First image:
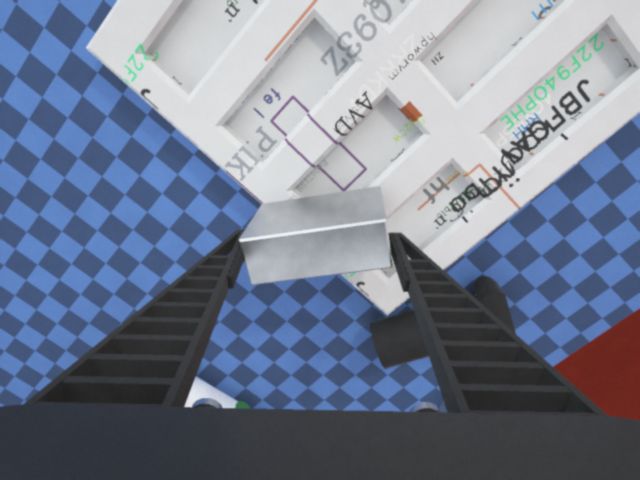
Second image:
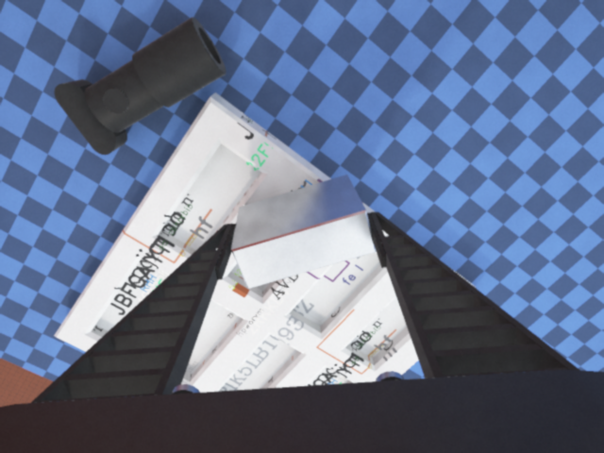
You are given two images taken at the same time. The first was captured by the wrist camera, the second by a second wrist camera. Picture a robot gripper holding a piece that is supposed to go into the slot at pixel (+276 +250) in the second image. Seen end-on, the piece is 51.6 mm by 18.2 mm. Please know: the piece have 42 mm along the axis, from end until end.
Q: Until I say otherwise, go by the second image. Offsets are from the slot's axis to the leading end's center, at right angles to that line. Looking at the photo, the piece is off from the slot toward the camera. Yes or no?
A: Yes
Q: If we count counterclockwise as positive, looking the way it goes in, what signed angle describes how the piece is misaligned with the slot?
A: -36°
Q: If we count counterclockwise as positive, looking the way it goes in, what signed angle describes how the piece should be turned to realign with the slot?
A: 36°
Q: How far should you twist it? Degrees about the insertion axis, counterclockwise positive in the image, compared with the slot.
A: +36
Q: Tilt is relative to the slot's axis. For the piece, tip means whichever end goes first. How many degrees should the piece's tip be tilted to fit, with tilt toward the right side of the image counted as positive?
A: 2°
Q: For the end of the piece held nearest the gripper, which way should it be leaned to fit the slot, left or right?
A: left
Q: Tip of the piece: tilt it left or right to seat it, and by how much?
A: Right by 2°
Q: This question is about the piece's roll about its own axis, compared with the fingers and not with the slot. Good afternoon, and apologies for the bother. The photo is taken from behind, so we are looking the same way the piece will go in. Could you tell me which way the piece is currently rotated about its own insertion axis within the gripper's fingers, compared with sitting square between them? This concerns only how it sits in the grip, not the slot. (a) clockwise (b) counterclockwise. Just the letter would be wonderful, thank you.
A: b
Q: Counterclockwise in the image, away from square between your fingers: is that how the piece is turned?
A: Yes
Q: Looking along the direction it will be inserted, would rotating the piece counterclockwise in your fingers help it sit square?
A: No
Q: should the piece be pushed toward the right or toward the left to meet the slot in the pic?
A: toward the left
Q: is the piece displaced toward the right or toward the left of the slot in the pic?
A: toward the right
